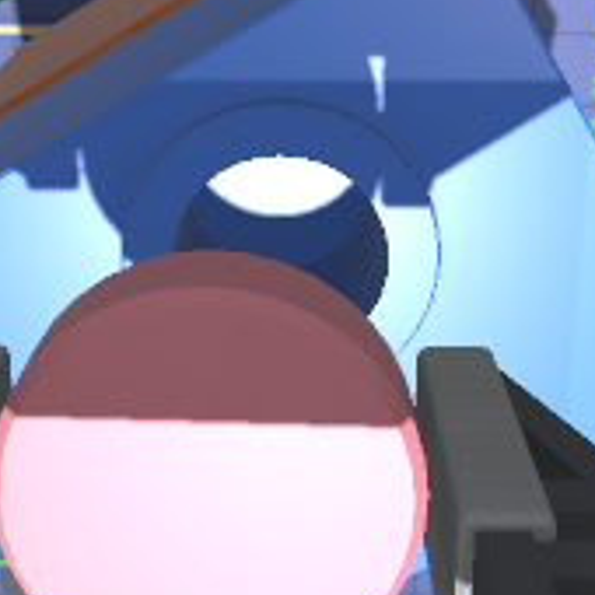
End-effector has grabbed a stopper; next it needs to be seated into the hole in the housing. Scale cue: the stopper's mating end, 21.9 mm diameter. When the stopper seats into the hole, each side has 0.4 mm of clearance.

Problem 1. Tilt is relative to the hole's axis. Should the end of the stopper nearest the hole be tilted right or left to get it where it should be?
left
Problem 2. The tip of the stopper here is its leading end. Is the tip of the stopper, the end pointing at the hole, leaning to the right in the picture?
Yes
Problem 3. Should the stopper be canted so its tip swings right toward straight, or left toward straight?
Left
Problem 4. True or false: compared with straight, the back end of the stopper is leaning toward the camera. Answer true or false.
true
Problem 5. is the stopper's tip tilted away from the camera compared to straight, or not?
yes
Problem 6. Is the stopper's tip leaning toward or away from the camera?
It's leaning away from the camera.
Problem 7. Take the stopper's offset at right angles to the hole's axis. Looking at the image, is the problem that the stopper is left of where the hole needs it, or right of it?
It's left of it.
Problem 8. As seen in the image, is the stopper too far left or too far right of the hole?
Too far left
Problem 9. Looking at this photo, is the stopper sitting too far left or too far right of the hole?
It's sitting too far left.
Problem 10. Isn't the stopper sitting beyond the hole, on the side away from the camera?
Yes
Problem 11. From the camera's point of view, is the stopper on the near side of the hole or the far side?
The far side.
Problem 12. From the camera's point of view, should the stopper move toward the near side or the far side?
Toward the near side.
